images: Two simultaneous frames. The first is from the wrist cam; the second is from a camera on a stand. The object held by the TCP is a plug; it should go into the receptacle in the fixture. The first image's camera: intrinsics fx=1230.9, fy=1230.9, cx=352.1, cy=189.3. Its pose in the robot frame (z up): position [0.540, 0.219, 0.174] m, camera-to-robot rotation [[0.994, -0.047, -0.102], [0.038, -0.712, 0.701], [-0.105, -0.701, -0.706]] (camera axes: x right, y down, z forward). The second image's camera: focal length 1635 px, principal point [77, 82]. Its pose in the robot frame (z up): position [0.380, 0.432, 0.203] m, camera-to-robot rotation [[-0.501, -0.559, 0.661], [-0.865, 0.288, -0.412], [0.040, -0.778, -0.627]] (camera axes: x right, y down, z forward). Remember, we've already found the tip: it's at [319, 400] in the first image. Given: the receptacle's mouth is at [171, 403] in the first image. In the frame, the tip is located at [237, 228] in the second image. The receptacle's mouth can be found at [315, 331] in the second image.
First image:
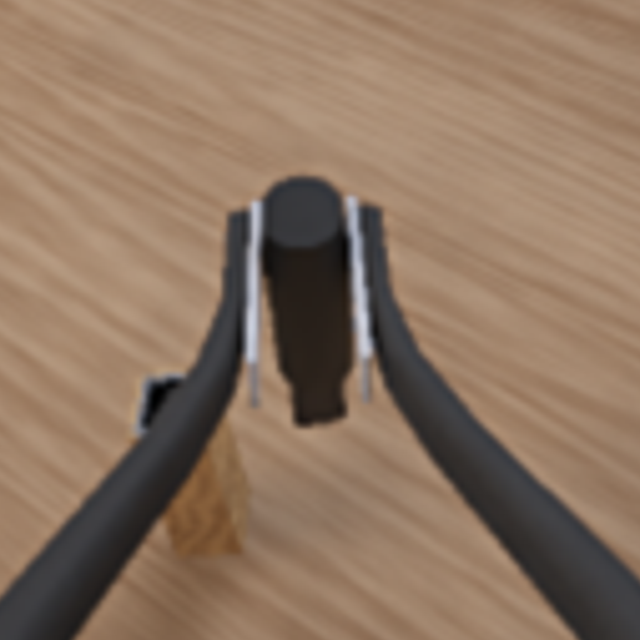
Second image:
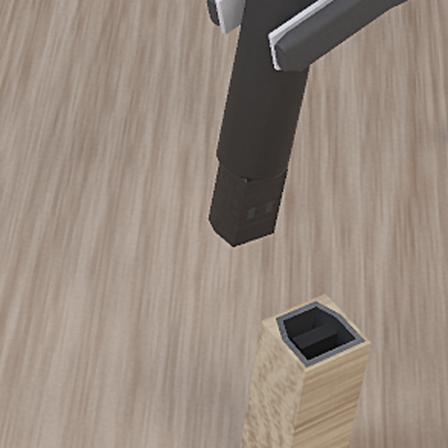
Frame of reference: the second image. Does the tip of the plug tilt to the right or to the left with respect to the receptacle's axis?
Left
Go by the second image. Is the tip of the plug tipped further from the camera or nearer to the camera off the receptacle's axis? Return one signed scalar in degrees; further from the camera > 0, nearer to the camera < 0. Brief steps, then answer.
Tip at [237, 228]
30 mm back along its center line: [273, 54]
If it were straight, that would be at [259, 71]
The difference has a component of 21.1 px further from the camera
At about 4.4 px/mm, that's 21.1 / 4.4 = 4.8 mm
Its back end leans asin(4.8 / 30) = 9° that way, so its tip points nearer to the camera
Final answer: -9
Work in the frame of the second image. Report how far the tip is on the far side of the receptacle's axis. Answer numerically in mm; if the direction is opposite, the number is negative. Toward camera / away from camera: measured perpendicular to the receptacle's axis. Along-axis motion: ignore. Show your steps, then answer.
The second image: tip at [237, 228], receptacle at [315, 331]
The first image: tip at [319, 400], receptacle at [171, 403]
Let g be the gap along the axis, d the offset away from the second image's camera, and s the offset to the right in the second image
s ≈ -13.4 mm
In the second image it looks 12.5 mm out along the axis: 0.69 g + 0.72 d + 0.03 s = 12.5
In the first image it looks -7.0 mm out along the axis: 0.61 g - 0.72 d - 0.32 s = -7.0
Solving: g = 1.2 mm, d = 16.7 mm
Final answer: 16.7
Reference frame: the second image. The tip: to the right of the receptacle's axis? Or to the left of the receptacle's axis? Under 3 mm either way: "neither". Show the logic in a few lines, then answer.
Tip at [237, 228], receptacle at [315, 331]
Gap along the axis ≈ 1.3 mm
Pushed straight in, it lands at [236, 234]
Its miss has a component of 93.7 px to the left
Scale that way ≈ 6.96 px/mm
Offset = 93.7 / 6.96 = 13.5 mm
Final answer: Left
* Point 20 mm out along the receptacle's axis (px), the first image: [139, 314]
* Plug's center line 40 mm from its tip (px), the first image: [304, 237]
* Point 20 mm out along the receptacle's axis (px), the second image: [335, 229]
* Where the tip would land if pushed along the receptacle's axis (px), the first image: [321, 406]
